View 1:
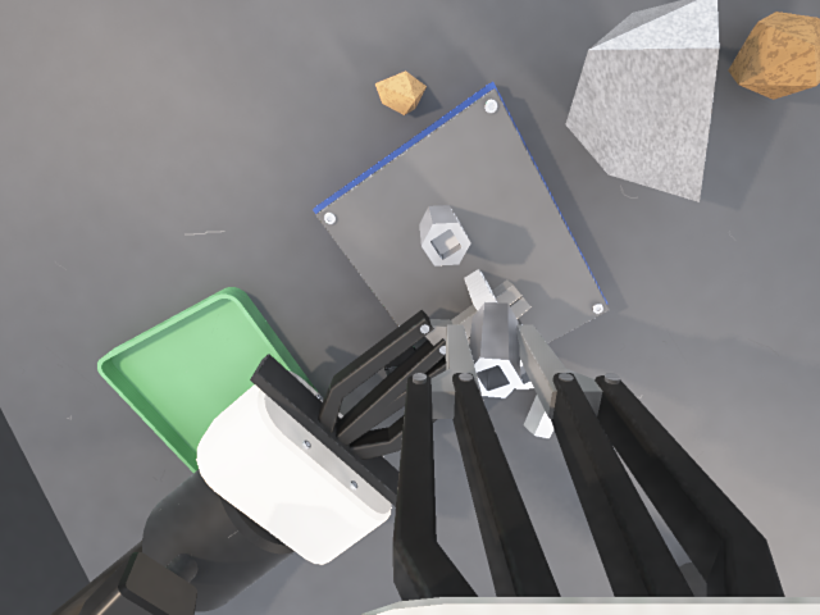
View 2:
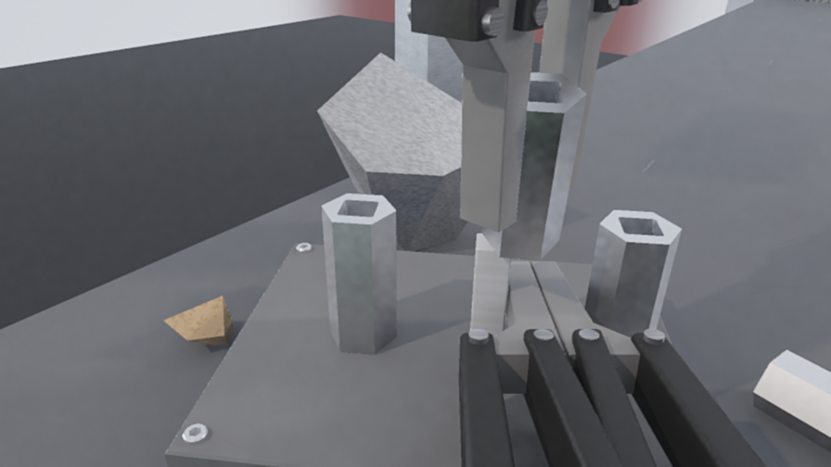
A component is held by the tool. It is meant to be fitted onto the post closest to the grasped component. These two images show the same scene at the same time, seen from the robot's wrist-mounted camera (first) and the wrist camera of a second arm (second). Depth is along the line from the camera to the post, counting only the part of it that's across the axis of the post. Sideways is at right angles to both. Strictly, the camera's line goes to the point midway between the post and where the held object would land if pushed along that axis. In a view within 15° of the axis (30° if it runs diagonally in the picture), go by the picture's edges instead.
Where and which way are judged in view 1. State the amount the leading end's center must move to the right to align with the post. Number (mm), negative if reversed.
-1.0
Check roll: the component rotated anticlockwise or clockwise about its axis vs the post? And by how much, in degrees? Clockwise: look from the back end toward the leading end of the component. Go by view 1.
clockwise, 2°
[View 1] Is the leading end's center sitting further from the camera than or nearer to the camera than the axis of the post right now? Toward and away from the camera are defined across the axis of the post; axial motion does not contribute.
further
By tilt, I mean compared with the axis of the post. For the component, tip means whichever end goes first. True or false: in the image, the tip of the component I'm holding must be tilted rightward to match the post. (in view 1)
False
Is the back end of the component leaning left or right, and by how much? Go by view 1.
Left, 13°
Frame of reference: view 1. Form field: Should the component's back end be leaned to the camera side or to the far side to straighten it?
The back end should be leaned 2° to the camera side.
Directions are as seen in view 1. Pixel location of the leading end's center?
(495, 319)
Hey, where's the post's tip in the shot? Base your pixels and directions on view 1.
(486, 306)
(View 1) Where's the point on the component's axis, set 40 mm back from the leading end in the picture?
(493, 373)
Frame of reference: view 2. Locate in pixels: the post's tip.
(494, 242)
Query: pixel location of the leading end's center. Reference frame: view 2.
(520, 237)
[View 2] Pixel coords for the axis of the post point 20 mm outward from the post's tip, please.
(499, 173)
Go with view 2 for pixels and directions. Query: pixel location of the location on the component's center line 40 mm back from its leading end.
(537, 103)
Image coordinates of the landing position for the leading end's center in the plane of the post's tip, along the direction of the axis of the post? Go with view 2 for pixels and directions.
(519, 244)
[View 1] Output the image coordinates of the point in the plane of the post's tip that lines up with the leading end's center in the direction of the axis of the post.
(494, 317)
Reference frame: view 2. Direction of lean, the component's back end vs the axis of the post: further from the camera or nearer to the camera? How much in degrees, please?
nearer, 13°
